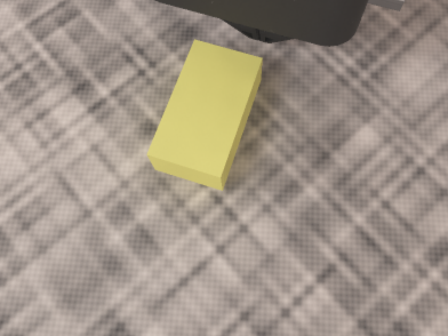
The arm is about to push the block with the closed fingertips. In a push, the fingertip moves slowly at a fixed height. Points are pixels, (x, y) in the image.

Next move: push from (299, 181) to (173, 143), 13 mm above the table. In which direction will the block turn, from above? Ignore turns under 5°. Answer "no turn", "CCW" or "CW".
CW
